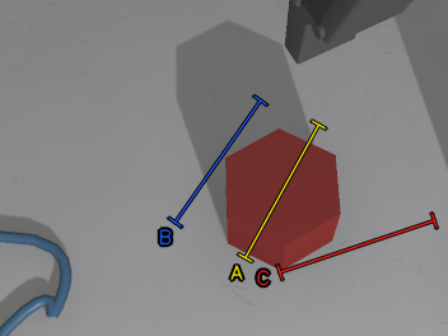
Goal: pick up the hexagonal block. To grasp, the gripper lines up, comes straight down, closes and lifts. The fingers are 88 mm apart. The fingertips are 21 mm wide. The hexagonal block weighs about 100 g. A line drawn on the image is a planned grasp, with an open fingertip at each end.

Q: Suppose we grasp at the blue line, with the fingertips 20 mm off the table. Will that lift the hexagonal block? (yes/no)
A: no
